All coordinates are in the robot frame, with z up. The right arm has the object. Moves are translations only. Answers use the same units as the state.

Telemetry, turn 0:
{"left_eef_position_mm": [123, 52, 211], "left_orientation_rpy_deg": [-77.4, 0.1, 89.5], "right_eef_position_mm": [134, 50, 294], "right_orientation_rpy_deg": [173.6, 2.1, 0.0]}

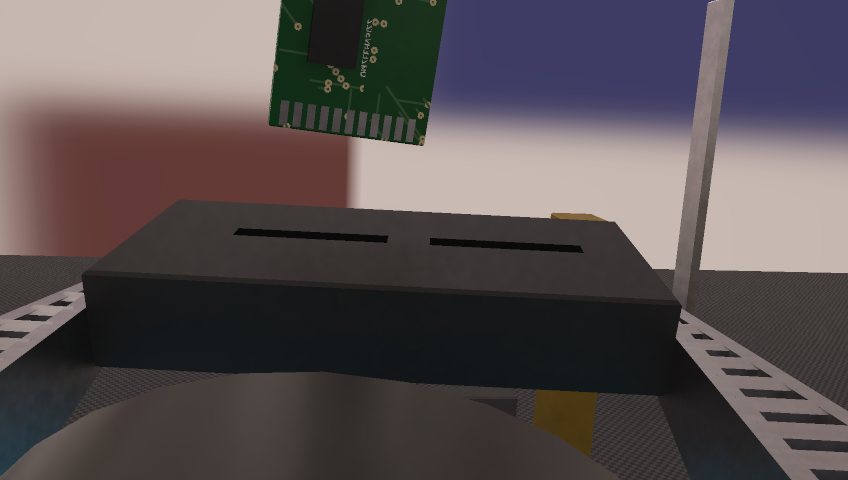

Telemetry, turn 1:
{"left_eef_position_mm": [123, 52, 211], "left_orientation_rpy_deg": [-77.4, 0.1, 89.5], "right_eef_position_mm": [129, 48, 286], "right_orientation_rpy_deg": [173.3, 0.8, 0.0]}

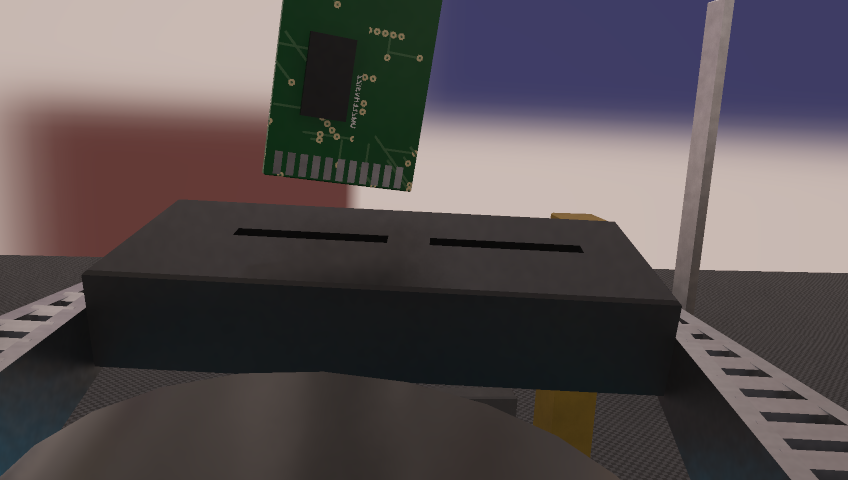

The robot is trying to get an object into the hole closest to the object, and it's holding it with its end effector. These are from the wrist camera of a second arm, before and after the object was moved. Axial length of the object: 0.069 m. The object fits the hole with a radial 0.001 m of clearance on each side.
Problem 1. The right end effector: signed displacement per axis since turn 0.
[-5, -2, -8]
